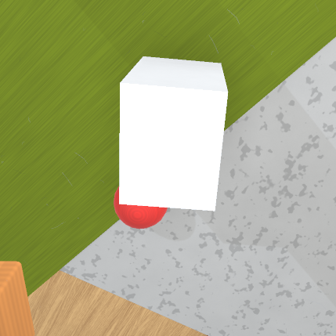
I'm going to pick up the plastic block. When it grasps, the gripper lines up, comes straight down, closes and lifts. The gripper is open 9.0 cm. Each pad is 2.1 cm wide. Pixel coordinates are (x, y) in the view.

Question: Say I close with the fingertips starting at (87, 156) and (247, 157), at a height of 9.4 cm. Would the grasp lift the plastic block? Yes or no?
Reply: No
